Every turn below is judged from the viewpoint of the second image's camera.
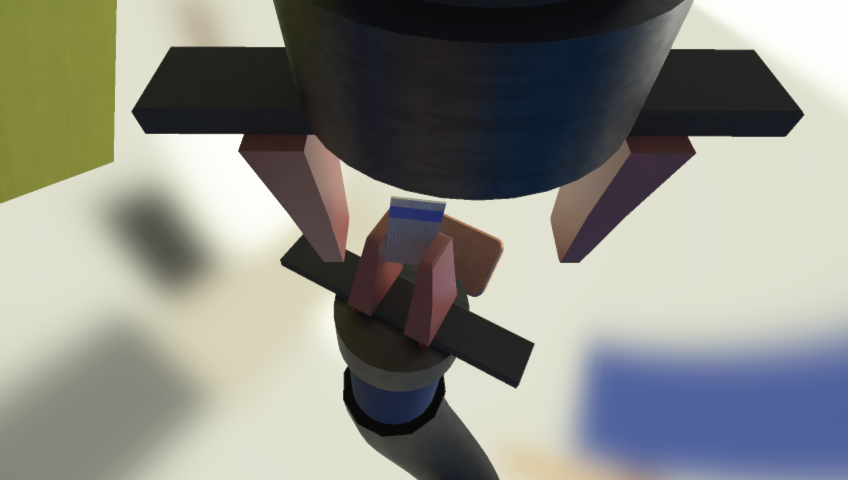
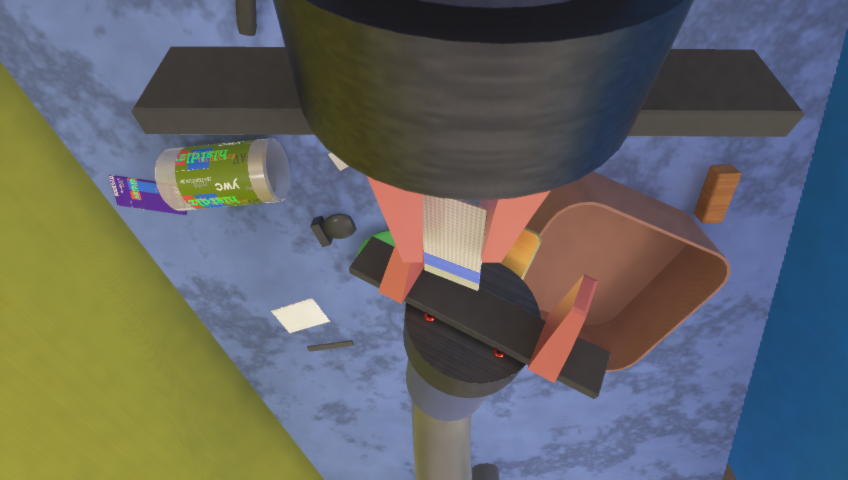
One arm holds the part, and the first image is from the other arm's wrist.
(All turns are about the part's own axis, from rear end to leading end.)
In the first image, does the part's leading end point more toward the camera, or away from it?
toward

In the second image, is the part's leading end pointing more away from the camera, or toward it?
away

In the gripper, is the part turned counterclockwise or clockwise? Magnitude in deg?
clockwise, 26°
